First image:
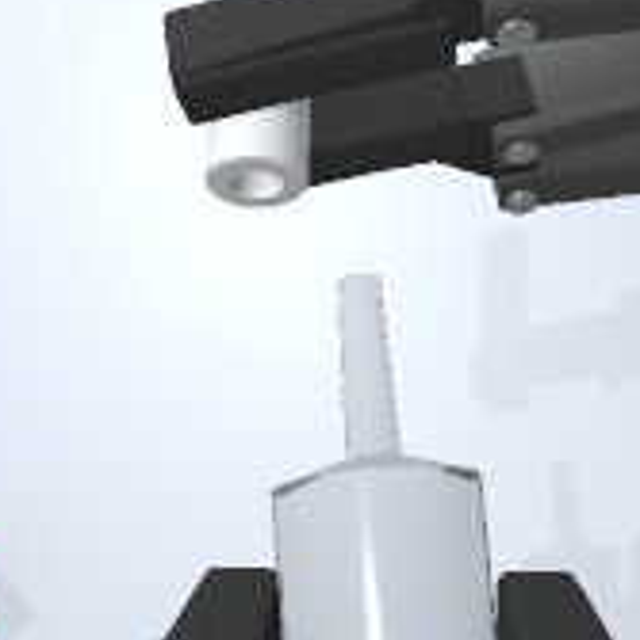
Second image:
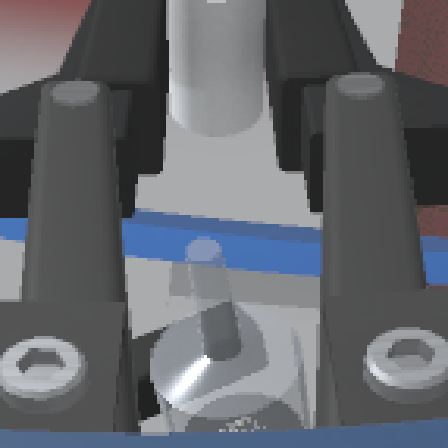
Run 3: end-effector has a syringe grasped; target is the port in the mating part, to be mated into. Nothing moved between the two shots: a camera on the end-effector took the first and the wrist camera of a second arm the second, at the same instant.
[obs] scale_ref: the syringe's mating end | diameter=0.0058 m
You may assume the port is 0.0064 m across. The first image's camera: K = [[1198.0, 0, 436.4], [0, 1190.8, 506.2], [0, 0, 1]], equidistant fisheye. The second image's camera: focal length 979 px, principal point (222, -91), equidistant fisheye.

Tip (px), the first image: (358, 279)
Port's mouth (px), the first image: (256, 185)
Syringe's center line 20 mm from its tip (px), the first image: (373, 455)
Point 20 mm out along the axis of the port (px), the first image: (249, 339)
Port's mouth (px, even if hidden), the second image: (216, 108)
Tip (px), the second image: (203, 249)
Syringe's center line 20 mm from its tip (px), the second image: (222, 345)
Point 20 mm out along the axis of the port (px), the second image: (216, 213)
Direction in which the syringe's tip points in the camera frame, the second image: [-0.13, -0.91, -0.40]
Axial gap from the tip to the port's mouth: 14.2 mm
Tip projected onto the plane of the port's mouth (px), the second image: (202, 172)
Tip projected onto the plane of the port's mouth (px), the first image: (359, 168)

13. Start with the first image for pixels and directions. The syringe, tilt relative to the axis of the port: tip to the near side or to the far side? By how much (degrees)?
7° to the near side

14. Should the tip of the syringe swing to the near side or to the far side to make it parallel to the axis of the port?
Far side

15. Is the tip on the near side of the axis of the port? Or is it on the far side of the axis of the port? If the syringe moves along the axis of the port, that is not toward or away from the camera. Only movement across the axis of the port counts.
Near side

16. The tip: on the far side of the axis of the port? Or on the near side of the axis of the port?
Near side

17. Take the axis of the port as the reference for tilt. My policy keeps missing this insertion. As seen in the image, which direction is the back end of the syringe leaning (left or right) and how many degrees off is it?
Right, 5 degrees
